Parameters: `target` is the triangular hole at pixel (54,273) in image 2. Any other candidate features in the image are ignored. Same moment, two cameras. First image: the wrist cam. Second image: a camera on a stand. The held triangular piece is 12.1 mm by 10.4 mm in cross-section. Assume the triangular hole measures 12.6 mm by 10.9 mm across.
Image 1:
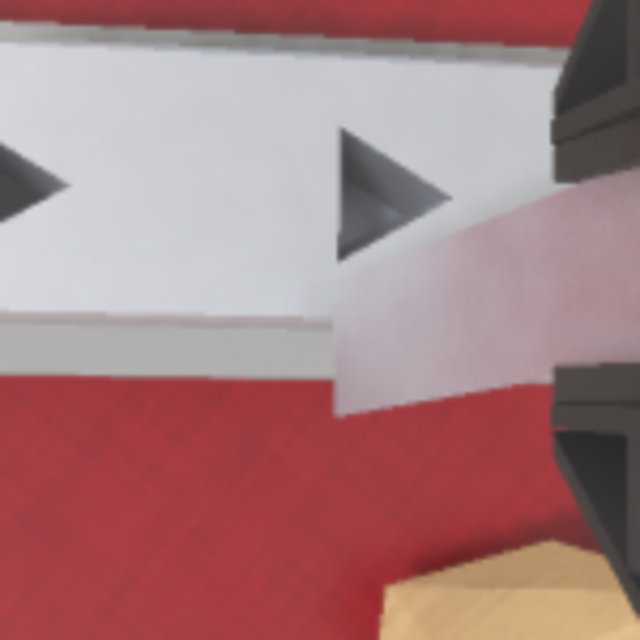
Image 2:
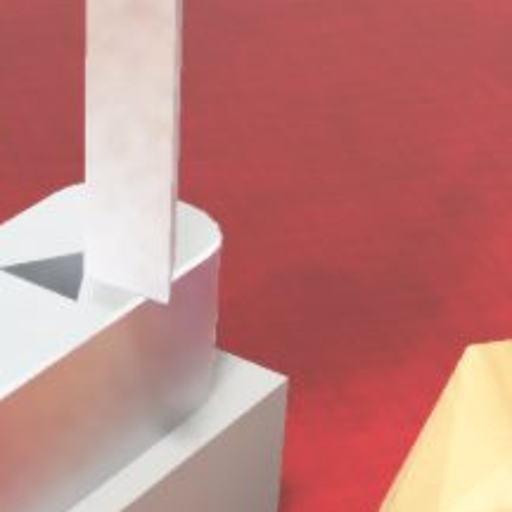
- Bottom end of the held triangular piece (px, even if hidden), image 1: (369, 349)
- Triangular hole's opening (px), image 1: (377, 195)
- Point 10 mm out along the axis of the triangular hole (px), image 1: (402, 187)
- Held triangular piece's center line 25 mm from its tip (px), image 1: (448, 328)
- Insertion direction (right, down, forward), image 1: [-0.22, 0.00, 0.98]
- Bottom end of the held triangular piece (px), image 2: (142, 283)
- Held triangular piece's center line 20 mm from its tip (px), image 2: (145, 128)
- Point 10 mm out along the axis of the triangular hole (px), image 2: (56, 201)
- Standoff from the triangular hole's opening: 4.5 mm
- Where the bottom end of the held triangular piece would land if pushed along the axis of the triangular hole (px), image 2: (140, 316)
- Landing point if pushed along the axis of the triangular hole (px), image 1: (358, 350)
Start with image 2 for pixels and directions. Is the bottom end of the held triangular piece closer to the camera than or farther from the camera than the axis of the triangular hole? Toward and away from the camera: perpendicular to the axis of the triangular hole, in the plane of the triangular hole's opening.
Closer
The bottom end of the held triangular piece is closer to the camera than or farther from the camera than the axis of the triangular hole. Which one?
Closer
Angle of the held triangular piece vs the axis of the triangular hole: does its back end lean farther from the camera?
Yes
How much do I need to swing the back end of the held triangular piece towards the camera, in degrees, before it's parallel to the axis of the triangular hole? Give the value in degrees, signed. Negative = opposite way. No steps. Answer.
3.6
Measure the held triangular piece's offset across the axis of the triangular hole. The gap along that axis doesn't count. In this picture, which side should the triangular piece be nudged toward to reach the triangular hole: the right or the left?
It should be nudged toward the left.
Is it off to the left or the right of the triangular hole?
right
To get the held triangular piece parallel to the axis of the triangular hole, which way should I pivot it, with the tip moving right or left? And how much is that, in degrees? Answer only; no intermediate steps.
1.3° left
